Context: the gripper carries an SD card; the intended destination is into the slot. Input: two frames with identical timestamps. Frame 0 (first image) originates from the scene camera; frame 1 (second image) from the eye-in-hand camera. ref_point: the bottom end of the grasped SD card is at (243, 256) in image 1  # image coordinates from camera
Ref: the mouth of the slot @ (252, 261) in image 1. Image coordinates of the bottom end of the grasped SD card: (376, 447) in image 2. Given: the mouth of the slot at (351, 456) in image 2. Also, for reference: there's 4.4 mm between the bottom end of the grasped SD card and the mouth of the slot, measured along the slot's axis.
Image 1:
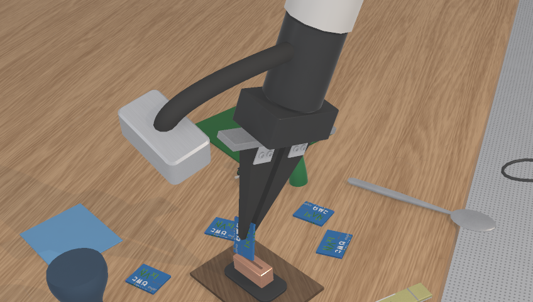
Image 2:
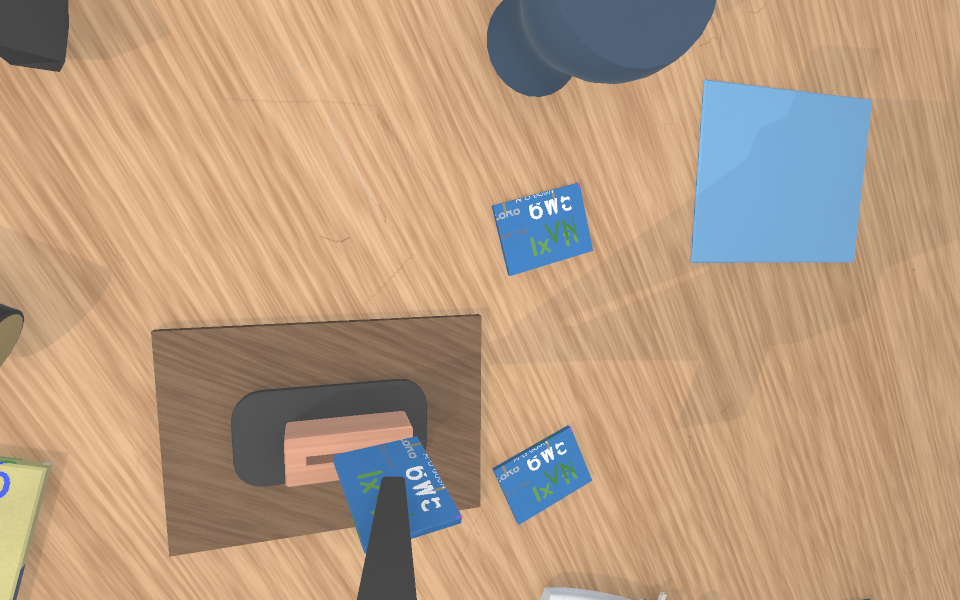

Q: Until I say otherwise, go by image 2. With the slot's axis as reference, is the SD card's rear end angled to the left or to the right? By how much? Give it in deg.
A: 6 degrees right

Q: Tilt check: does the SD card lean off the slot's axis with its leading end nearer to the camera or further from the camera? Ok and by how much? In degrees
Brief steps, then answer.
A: If it were straight, the SD card would be seen about 24° from end-on
It's seen about 44° from end-on
Its rear end leans 44 - 24 = 20° further from the camera, so its leading end points nearer to the camera
=> 20 degrees nearer

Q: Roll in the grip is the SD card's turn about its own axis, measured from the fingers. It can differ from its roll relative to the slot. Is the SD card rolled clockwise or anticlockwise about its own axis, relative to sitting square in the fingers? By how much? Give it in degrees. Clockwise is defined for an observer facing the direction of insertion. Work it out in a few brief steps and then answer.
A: Across its leading end, its midline runs from (332, 457) to (416, 438)
Square in the fingers, that would run from (332, 457) to (416, 438)
So it's rolled about 0°
=> 0 degrees

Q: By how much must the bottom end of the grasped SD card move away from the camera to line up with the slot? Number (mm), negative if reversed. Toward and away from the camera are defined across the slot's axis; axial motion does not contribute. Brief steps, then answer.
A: Image 2: leading end at (376, 447), slot at (351, 456)
Image 1: leading end at (243, 256), slot at (252, 261)
Let g be the gap along the axis, d the offset away from image 2's camera, and s the offset to the right in image 2
s ≈ 7.1 mm
In image 2 it looks -0.7 mm out along the axis: 0.41 g + 0.91 d - 0.05 s = -0.7
In image 1 it looks 5.3 mm out along the axis: 0.74 g + 0.5 d + 0.46 s = 5.3
Solving: g = 4.3 mm, d = -2.3 mm
=> 2.3

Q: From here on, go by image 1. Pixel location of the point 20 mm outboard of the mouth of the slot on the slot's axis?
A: (250, 243)

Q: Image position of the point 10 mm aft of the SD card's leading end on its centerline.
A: (244, 245)

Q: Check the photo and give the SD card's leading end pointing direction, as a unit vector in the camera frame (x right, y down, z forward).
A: [-0.04, 0.97, 0.25]

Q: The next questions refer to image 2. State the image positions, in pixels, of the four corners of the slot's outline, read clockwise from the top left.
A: (306, 457), (394, 447), (394, 455), (306, 465)

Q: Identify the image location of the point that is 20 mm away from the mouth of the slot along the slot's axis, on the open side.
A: (357, 489)

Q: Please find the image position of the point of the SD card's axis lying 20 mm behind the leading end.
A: (398, 498)

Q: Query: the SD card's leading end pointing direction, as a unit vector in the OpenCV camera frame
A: [-0.44, -0.42, 0.80]

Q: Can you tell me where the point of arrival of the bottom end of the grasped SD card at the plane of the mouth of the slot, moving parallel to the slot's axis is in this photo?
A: (374, 441)

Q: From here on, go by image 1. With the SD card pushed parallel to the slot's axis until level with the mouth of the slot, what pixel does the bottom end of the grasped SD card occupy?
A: (244, 260)

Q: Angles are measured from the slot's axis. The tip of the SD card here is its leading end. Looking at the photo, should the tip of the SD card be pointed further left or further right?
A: It should be pointed further right.
